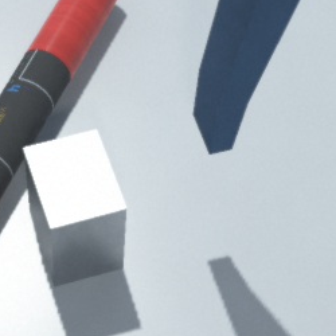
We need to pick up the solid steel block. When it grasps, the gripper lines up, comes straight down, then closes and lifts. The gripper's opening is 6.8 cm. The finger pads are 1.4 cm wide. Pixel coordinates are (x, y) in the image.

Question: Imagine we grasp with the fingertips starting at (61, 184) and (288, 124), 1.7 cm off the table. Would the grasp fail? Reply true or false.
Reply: true
